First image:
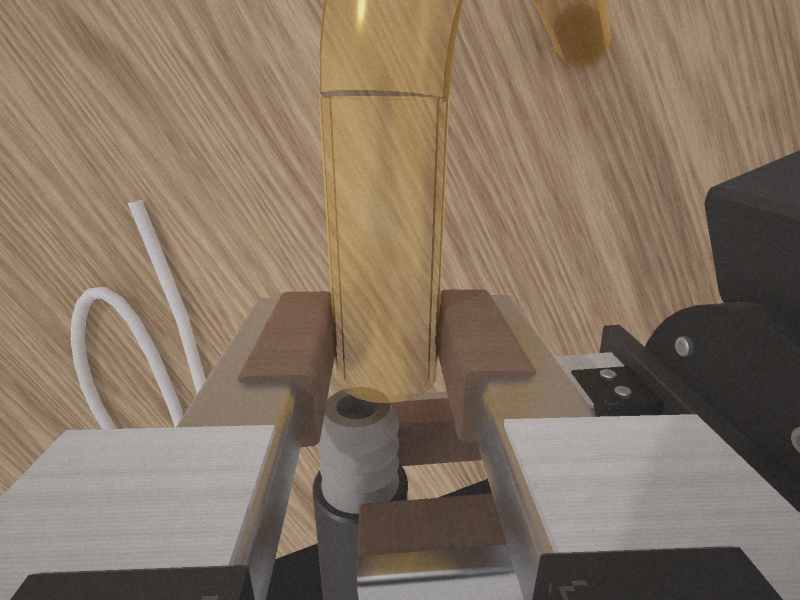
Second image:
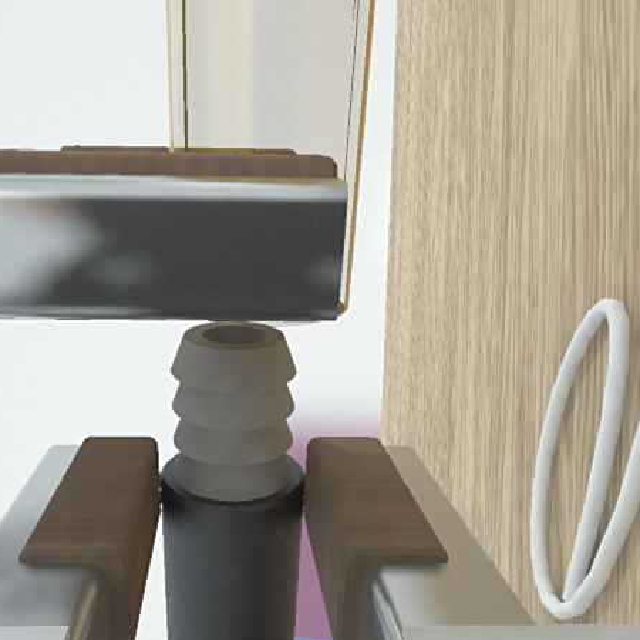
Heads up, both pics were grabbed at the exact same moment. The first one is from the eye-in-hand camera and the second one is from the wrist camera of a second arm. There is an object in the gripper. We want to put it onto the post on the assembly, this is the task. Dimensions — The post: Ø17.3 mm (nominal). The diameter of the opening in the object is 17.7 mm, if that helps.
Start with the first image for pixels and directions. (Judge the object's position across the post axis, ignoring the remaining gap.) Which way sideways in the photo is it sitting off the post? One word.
right
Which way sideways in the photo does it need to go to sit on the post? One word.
left
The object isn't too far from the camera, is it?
Yes, it is.
